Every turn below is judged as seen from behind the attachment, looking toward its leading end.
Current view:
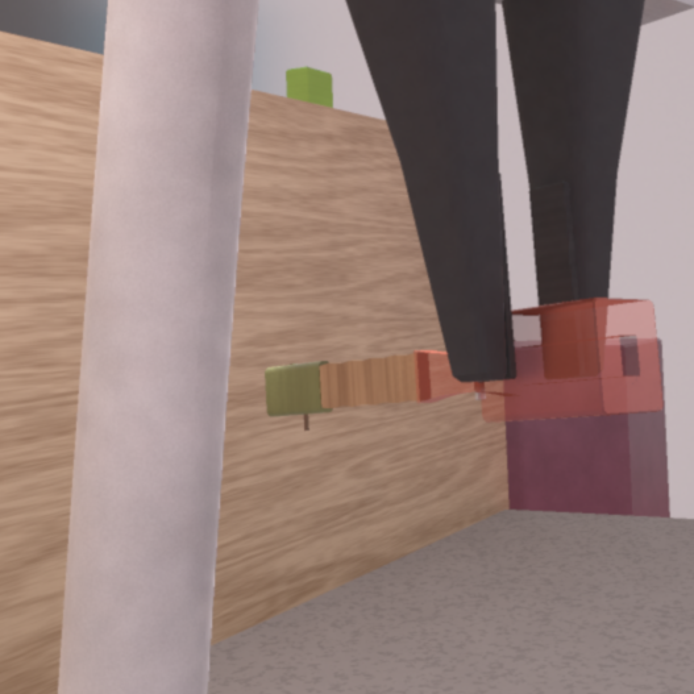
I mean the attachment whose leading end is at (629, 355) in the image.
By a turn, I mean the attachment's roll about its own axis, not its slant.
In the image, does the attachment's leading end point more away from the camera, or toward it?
toward
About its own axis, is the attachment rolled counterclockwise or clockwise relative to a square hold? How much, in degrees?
0°
